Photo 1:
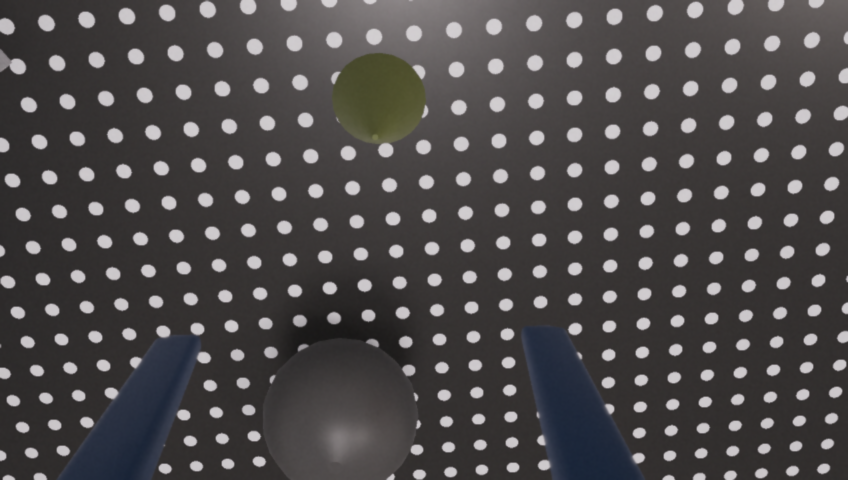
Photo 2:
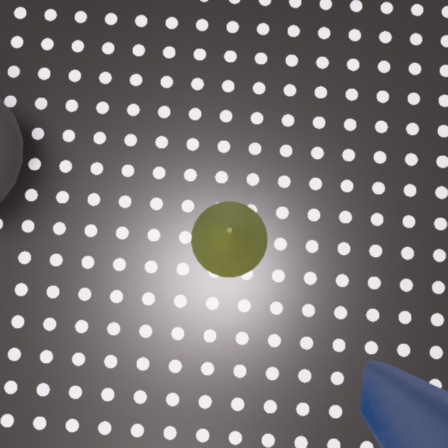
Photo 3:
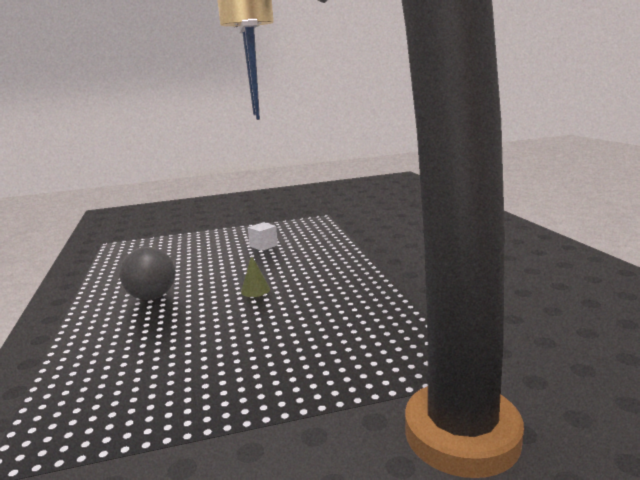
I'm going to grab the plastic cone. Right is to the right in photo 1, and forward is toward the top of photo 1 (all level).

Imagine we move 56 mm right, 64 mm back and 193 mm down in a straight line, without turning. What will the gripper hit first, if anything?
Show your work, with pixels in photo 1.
Path of the gripper's tip: [361, 338] to [525, 218]
Height above the table: 230 mm to 36 mm
Nothing is in the way.
Answer: Nothing
